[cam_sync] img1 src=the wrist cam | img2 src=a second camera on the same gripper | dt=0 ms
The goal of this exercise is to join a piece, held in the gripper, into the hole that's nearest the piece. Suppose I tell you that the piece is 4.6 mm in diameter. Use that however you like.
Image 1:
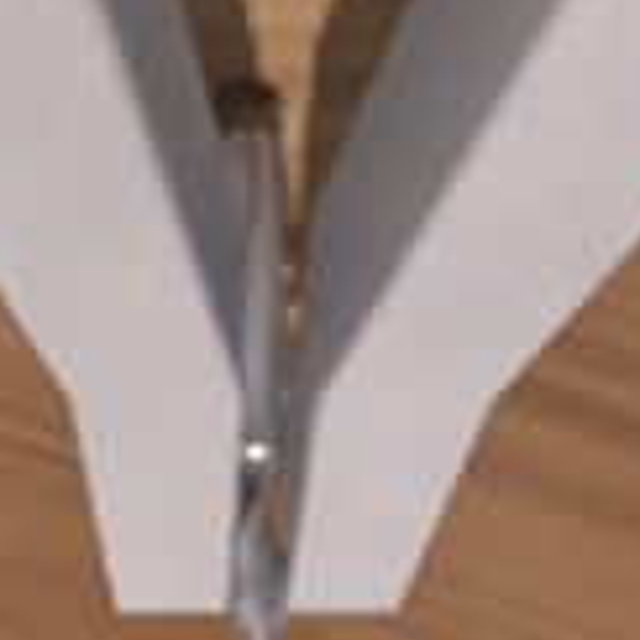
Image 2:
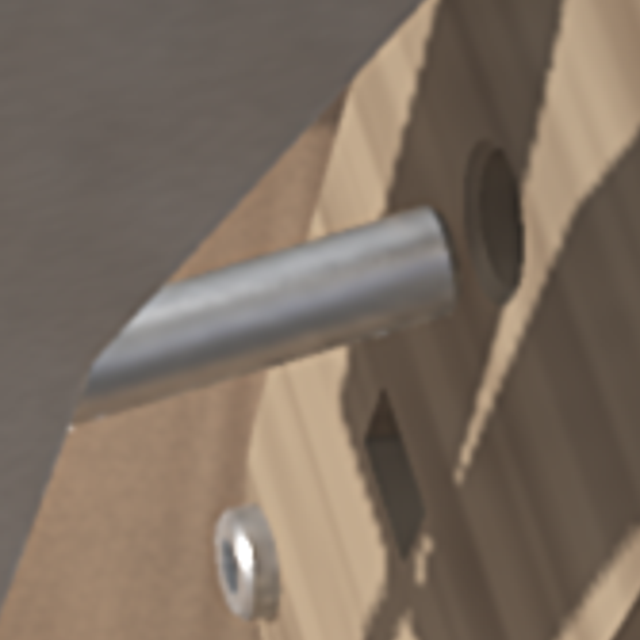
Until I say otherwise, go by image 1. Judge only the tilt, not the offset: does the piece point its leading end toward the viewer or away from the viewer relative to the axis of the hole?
toward
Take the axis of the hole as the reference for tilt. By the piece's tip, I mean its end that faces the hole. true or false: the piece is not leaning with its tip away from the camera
true
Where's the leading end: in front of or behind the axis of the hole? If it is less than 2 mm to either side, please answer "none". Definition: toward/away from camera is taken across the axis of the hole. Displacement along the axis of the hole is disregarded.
none
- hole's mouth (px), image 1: [244, 111]
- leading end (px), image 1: [251, 140]
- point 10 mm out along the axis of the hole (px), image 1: [246, 225]
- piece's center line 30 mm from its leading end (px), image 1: [257, 524]
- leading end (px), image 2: [448, 256]
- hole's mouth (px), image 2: [493, 223]
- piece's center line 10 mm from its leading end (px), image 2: [208, 329]
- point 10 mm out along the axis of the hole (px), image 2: [253, 272]
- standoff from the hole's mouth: 1.8 mm
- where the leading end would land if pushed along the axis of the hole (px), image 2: [491, 248]
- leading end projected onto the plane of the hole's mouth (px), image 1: [251, 120]
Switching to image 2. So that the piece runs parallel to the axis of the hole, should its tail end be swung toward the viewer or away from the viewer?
toward
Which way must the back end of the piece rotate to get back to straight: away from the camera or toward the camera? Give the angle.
Toward the camera, 7°
